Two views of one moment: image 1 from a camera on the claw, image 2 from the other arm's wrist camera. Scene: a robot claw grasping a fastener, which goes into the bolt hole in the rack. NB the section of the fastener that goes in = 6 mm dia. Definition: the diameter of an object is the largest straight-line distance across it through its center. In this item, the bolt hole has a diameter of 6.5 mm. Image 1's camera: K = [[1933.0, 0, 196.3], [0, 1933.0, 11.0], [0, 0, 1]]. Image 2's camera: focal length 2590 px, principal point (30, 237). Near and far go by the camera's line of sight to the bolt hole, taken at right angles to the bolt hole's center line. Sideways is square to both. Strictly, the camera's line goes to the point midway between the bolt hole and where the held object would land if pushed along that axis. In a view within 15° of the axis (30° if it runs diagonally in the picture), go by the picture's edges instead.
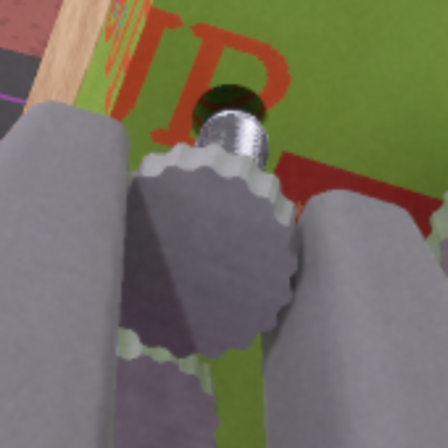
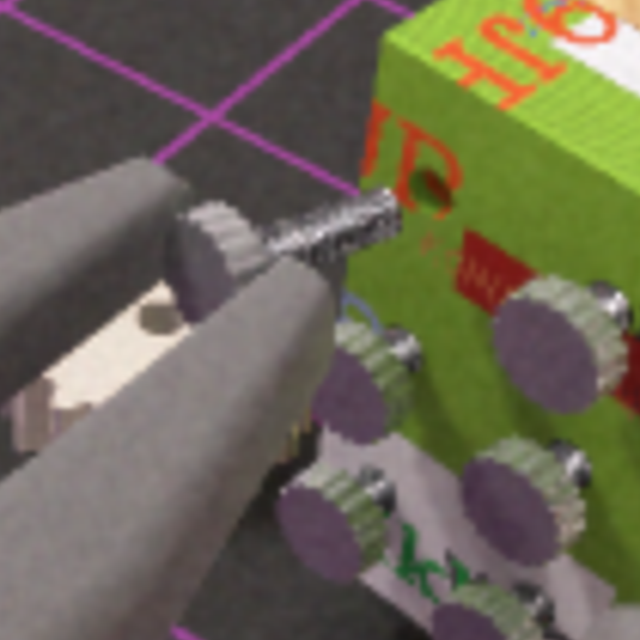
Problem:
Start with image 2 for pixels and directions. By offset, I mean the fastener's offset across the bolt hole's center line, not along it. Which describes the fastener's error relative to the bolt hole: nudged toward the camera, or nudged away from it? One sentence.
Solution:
It's nudged toward the camera.
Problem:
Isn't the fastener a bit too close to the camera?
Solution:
Yes
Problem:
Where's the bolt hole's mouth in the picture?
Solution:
(430, 192)
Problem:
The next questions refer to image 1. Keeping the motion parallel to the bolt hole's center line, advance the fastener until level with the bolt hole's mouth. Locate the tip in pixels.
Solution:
(228, 106)
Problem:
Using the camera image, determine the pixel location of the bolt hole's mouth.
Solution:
(229, 118)
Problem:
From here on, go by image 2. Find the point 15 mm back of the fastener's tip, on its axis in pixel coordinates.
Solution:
(278, 250)
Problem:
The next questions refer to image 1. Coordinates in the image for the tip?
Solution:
(233, 143)
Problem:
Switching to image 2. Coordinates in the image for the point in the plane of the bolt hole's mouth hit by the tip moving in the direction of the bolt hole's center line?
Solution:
(428, 183)
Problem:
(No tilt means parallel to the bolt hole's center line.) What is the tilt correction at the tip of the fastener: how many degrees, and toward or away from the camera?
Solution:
3.4° away from the camera
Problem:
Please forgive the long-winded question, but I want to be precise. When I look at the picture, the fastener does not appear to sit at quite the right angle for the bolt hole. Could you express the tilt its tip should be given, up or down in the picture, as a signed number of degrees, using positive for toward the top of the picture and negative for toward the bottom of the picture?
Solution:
+12.0°
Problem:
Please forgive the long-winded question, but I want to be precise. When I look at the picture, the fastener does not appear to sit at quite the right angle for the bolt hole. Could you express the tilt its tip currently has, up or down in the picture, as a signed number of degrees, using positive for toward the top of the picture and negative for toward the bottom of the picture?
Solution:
-12.0°
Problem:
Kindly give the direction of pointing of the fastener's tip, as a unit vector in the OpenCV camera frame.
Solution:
[0.85, -0.29, 0.44]
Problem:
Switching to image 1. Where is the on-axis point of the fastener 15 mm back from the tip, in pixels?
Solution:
(211, 208)
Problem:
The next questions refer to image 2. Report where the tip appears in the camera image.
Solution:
(387, 211)
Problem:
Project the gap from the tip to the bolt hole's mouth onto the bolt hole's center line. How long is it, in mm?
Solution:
7.0 mm
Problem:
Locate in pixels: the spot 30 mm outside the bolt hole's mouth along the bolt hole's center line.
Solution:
(248, 316)
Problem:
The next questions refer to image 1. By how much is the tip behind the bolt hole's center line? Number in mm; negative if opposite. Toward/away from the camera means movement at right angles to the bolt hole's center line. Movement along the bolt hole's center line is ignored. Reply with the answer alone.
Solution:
-1.1
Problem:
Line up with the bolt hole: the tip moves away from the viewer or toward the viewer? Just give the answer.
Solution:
away
